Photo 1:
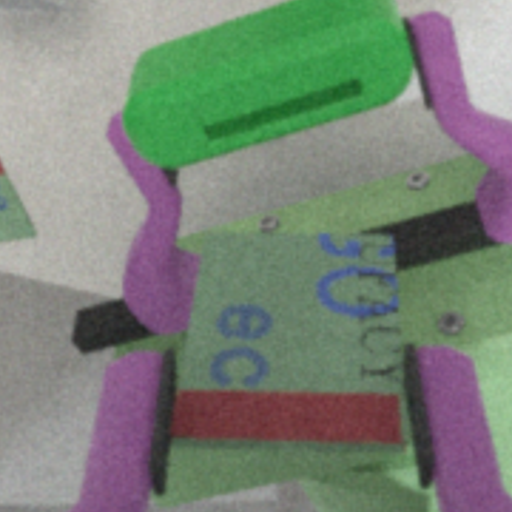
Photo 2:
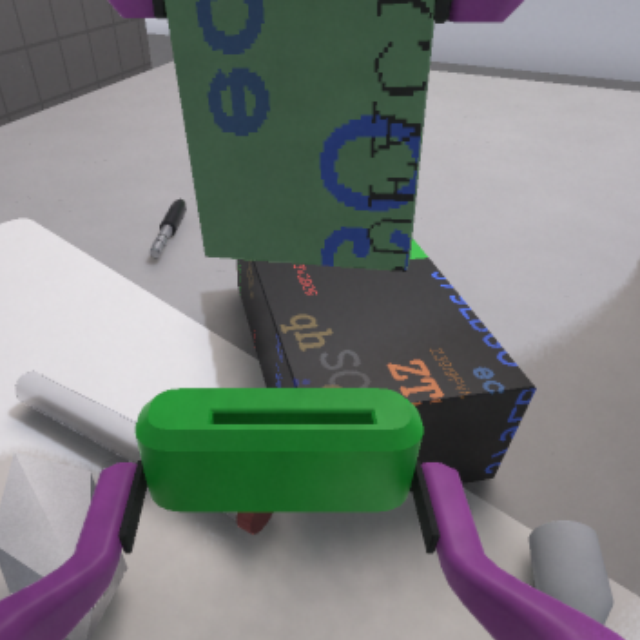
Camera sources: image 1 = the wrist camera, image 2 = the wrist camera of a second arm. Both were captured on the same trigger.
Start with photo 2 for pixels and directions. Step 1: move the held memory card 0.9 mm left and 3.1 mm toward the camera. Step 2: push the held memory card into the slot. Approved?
Not yet. That move goes the wrong way. Tilt the held memory card's back end 4 deg right, pivoting on its leading end. Turn it 18 deg counterclockwise, as seen from its back end. Shift the held memory card 0.9 mm left and 3.1 mm away from the camera. Then guide it straight in.
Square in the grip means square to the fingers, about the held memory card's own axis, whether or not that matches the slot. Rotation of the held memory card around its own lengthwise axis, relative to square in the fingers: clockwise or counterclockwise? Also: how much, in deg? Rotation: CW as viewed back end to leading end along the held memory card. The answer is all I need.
0 deg
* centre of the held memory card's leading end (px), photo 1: (299, 238)
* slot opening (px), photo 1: (282, 113)
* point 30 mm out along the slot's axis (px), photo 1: (285, 243)
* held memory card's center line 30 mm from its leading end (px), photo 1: (289, 429)
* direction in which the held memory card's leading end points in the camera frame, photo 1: [0.03, -0.69, 0.72]
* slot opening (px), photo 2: (292, 416)
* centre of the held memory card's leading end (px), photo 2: (303, 261)
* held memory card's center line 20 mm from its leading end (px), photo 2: (295, 47)
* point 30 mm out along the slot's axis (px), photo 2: (296, 214)
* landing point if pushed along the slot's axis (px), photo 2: (297, 429)
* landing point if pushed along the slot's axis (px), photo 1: (293, 128)
